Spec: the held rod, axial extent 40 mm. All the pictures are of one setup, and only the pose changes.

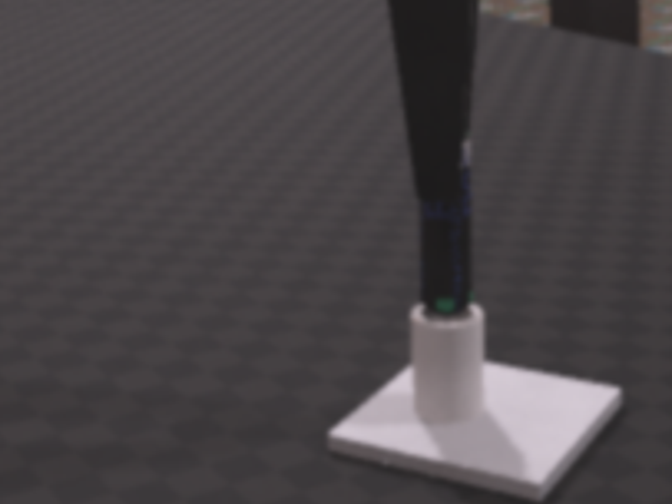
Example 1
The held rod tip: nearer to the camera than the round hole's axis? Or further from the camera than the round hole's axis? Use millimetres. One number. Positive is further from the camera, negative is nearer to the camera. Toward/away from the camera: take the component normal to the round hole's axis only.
0.0

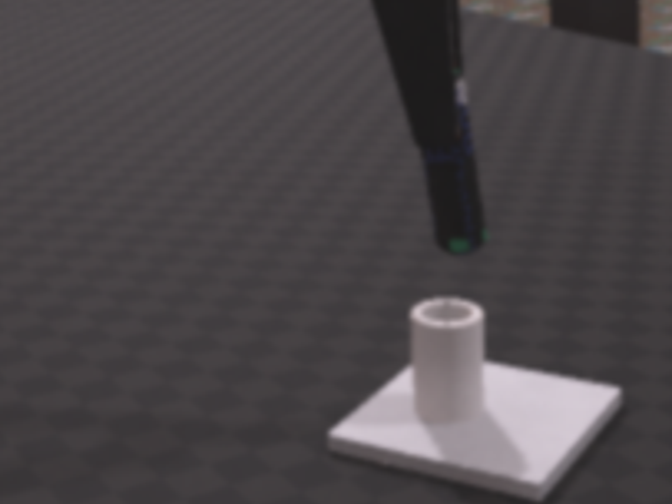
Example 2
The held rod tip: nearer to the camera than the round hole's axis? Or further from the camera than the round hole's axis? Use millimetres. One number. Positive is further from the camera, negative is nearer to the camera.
-1.2

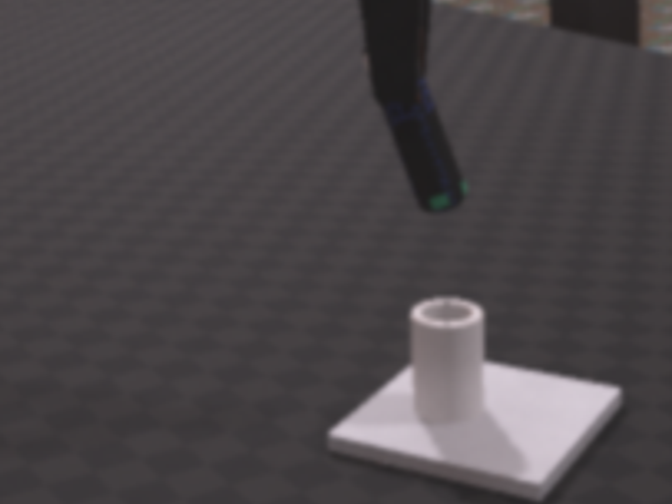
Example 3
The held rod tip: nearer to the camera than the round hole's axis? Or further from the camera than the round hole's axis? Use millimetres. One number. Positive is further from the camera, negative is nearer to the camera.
+4.7
